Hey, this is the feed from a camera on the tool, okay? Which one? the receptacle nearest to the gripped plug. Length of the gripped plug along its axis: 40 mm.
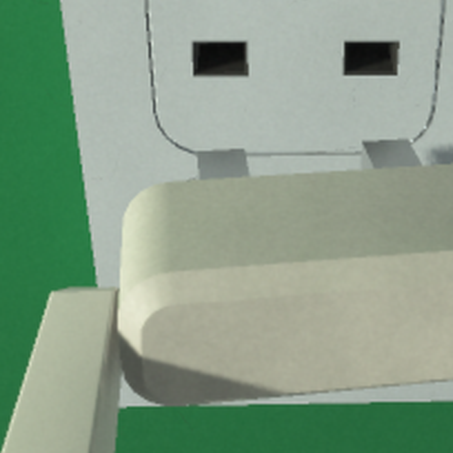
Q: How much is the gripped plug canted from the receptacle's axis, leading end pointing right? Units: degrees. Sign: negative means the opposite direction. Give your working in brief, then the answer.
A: Leading end at [303, 156]
30 mm back along its center line: [342, 280]
If it were straight, that would be at [312, 313]
The difference has a component of 31.5 px right
At about 9.35 px/mm, that's 31.5 / 9.35 = 3.4 mm
Its back end leans asin(3.4 / 30) = 7° that way, so its leading end points left
Answer: -7
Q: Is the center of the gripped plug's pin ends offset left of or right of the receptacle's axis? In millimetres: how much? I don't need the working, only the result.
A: right, 0.2 mm
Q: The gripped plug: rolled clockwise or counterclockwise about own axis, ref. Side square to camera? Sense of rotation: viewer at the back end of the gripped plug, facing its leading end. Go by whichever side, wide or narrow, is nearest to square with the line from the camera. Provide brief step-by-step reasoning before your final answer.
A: Across its leading end, its midline runs from [197, 163] to [406, 150]
Square to the camera, that would run from [202, 188] to [403, 124]
So it's rolled about 16° clockwise
Answer: clockwise
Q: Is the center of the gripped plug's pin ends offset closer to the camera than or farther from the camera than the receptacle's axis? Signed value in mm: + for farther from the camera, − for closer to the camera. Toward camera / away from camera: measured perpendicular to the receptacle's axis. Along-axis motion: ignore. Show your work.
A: Leading end at [303, 156], receptacle at [295, 58]
Gap along the axis ≈ 17.2 mm
Pushed straight in, it lands at [299, 91]
Its miss has a component of 33.3 px farther from the camera
Scale that way ≈ 5.91 px/mm
Offset = 33.3 / 5.91 = 5.6 mm
Answer: 5.6
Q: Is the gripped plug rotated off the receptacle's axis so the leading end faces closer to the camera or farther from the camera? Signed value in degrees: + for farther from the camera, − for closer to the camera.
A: 8
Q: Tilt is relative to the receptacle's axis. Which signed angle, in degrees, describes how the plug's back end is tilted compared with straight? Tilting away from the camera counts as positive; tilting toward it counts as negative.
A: -8°
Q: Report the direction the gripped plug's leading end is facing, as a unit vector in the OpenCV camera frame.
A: [-0.14, -0.40, 0.90]
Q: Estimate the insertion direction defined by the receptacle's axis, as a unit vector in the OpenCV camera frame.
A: [-0.04, -0.53, 0.85]
